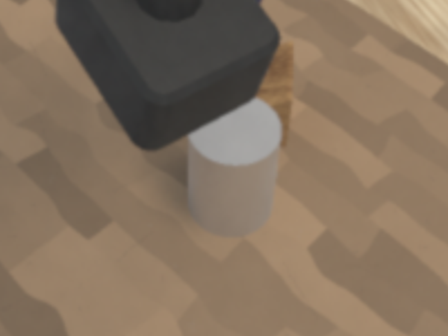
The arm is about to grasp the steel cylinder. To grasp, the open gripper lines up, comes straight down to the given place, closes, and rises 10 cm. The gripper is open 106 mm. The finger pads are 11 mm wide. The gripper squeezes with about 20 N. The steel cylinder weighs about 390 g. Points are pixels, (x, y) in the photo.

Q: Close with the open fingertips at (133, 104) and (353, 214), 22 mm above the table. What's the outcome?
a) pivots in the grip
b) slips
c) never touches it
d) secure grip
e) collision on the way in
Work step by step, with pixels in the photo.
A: Way in: clear.
The fingers overlap it by 27 mm from their tips.
Width at the pads: 35 mm
Once gripped, the pads press on it about 5° from head-on.
Weight: about 390 g
Center of mass: (232, 166), 7 mm horizontally from the middle of where it's gripped
The pads can hold that.
Answer: d
